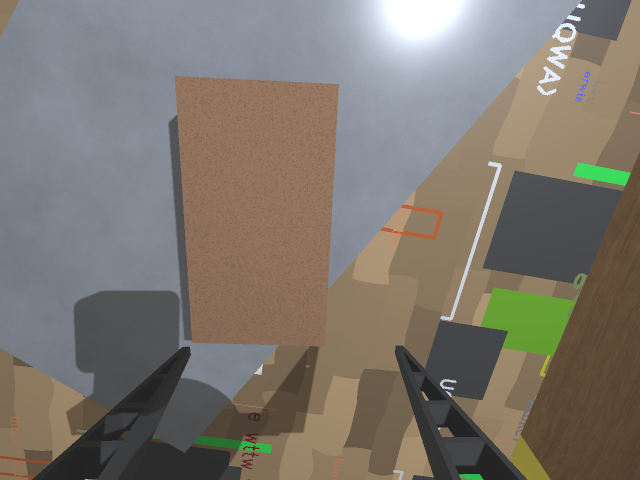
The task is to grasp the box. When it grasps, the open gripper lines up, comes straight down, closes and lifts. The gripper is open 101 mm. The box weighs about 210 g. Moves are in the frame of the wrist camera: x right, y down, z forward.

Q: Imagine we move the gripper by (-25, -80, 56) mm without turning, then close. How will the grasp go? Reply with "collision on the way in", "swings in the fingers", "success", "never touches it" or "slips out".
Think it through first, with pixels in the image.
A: Open fingertips: (182, 199) and (339, 199)
Their height above the table: 36 mm
Way in: clear.
The fingers overlap it by 24 mm from their tips.
Width at the pads: 85 mm
Once gripped, the pads press on it head-on.
Weight: about 210 g
Center of mass: (264, 214), 11 mm horizontally from the middle of where it's gripped
The pads can hold that.
Answer: success

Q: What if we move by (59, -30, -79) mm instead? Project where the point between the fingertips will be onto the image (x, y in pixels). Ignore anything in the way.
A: (483, 324)

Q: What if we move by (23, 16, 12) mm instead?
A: (338, 373)

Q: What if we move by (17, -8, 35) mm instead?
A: (325, 319)

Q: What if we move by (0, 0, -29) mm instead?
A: (288, 371)
